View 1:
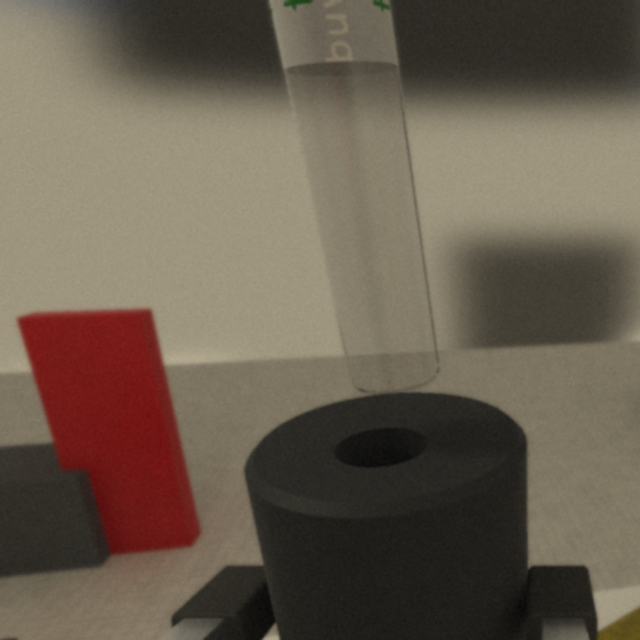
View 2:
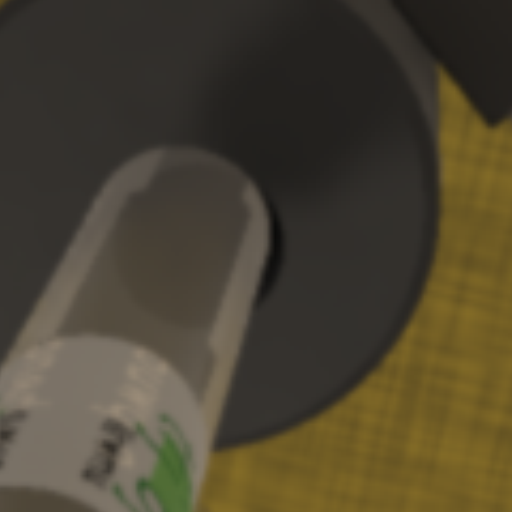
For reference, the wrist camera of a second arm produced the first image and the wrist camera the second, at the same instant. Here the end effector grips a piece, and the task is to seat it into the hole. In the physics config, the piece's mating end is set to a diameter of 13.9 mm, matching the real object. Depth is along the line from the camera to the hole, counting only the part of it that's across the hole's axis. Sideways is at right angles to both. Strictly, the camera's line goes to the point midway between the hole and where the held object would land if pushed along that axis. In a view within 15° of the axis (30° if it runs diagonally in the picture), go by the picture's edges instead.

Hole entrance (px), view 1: (381, 446)
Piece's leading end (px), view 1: (396, 378)
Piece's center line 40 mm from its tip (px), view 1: (346, 88)
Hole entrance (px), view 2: (198, 246)
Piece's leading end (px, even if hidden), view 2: (182, 227)
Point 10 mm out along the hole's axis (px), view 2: (185, 277)
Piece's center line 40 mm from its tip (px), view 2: (98, 429)
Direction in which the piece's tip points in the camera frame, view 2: [-0.02, -0.25, 0.97]
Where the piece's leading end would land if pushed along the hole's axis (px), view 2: (196, 198)
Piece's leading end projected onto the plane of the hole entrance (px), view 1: (402, 437)
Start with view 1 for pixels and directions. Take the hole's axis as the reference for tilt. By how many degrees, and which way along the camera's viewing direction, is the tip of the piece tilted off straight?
2° away from the camera
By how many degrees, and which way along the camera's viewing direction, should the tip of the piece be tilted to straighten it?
2° toward the camera
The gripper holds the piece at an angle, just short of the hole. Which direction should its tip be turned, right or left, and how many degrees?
Left, 4 degrees
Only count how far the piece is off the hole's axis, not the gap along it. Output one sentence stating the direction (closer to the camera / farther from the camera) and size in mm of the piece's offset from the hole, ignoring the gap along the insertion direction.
The piece is 2.6 mm farther from the camera.
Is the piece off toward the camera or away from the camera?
away from the camera
